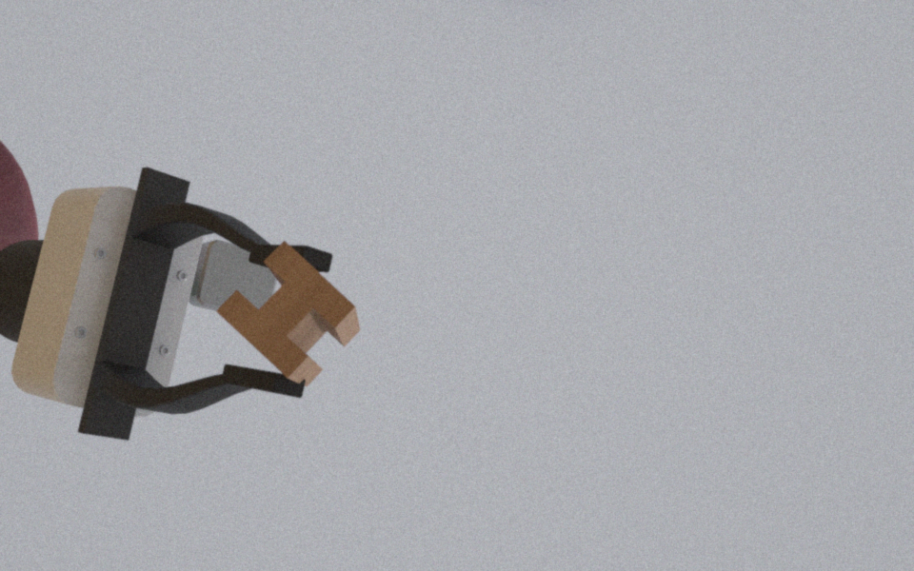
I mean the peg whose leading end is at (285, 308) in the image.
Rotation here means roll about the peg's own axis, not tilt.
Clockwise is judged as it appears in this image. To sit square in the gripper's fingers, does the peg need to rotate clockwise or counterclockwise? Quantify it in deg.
31 degrees counterclockwise
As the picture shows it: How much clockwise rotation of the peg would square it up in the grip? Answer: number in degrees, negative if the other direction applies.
-31
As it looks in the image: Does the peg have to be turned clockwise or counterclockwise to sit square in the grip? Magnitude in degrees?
31 degrees counterclockwise
